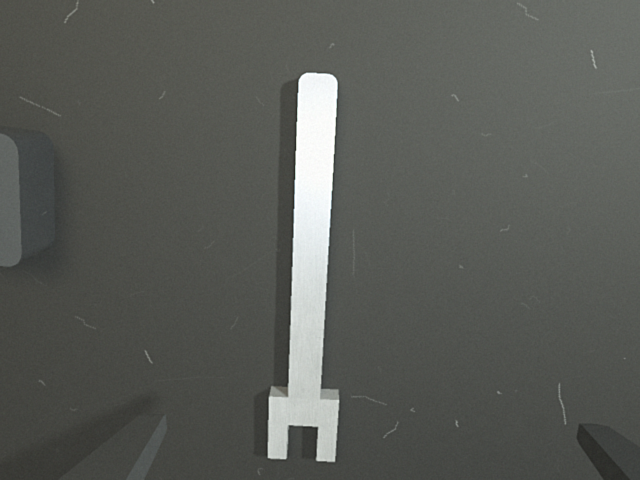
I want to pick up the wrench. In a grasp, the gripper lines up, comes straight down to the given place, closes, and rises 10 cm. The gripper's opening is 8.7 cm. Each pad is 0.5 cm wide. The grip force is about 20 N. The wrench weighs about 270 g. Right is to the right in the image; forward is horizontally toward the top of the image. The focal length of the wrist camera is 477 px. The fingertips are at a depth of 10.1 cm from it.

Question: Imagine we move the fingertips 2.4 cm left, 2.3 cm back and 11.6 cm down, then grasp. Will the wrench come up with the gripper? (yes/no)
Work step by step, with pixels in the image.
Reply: Open fingertips: [201, 306] and [390, 309]
Their height above the table: 2.1 cm
Way in: clear.
Between the pads: nothing. They close 1.2 cm short of it.
Answer: no
